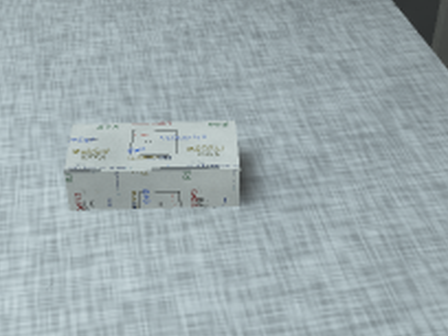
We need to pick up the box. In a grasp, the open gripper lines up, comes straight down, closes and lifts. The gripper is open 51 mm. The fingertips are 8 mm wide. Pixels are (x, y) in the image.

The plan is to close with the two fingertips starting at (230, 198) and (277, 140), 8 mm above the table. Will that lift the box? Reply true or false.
false
